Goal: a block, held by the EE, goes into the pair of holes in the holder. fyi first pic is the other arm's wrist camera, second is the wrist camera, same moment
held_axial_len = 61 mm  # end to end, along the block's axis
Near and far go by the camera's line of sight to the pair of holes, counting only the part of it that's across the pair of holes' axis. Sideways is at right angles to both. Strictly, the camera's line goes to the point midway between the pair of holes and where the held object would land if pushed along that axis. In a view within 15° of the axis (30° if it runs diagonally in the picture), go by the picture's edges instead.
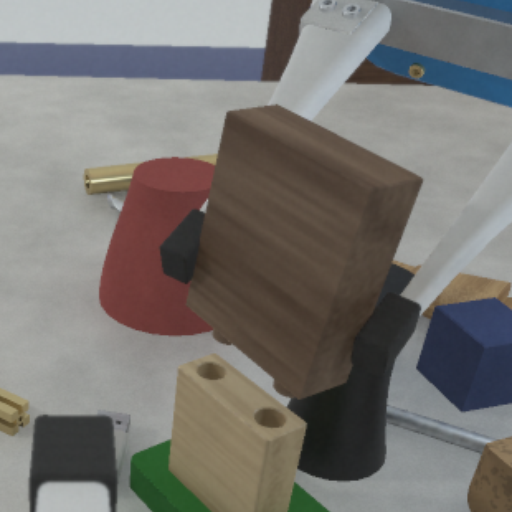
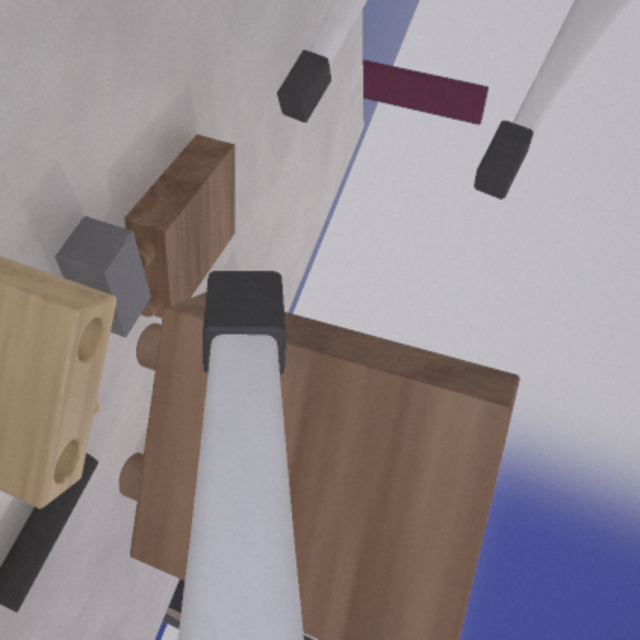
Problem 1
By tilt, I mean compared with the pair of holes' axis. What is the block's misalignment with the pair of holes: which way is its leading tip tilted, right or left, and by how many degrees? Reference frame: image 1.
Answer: Left, 5.6 degrees
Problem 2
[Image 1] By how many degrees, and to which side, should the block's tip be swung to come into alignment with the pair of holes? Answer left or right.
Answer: 5.6 degrees, right
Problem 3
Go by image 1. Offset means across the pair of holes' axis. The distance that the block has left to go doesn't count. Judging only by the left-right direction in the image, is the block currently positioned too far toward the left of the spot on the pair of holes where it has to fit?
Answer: No
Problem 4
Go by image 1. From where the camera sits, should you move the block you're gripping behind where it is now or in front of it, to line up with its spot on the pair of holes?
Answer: Behind
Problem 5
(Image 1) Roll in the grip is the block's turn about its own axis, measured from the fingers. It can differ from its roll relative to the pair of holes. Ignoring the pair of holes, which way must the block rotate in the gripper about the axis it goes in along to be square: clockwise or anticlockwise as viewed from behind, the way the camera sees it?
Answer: anticlockwise
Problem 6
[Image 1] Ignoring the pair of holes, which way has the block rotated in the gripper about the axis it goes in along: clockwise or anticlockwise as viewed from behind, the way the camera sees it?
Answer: clockwise
